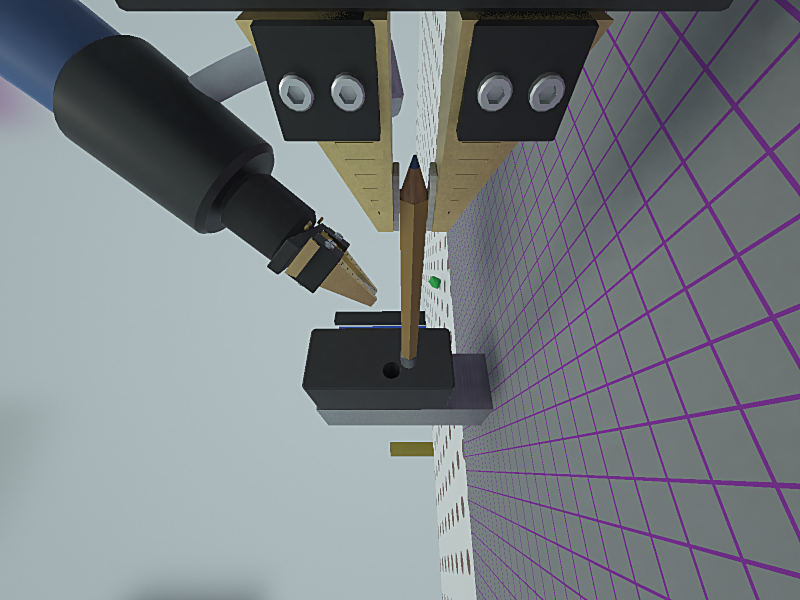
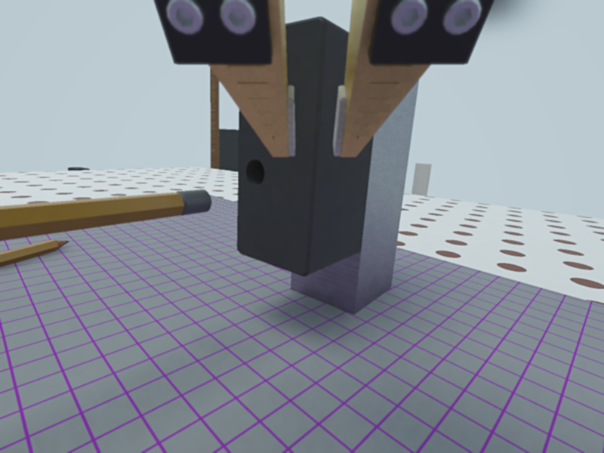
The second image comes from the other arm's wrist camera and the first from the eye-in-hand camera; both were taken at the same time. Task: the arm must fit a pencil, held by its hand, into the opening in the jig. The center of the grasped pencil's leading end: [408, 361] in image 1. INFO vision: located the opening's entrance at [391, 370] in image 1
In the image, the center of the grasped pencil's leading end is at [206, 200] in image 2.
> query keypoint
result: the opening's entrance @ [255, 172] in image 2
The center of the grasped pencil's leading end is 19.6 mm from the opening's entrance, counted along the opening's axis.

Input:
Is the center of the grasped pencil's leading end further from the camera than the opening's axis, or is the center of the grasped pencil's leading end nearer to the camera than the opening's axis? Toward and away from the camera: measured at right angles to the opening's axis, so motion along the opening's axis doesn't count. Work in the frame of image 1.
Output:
nearer
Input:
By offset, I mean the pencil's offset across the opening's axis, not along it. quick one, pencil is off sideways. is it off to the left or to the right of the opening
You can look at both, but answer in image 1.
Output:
to the right
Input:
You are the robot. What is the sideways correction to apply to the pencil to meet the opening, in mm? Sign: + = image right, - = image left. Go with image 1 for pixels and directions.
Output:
-9.3 mm
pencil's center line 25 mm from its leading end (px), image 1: [409, 338]
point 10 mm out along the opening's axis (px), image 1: [390, 363]
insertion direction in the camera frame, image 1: [0.01, 0.56, 0.83]
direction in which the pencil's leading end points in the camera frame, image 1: [0.01, 0.56, 0.83]
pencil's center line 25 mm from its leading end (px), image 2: [133, 208]
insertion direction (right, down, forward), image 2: [0.62, -0.15, 0.77]
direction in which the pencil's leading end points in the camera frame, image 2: [0.62, -0.15, 0.77]
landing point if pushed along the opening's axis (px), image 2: [248, 195]
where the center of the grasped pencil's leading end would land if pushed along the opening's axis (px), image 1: [408, 375]
